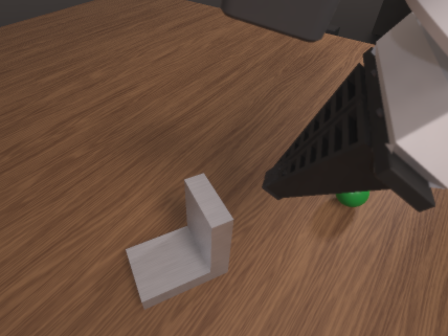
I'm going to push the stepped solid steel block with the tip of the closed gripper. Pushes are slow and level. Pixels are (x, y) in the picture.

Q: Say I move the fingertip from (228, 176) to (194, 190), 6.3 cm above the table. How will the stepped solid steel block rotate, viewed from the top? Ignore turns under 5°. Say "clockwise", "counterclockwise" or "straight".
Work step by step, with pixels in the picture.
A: In the picture, it goes mostly left.
The center of mass is at (191, 242). Projected to the push's height, it's at (189, 214).
The push's line passes above the center of mass.
Pushing left, above the center of mass, turns it counterclockwise.
Answer: counterclockwise
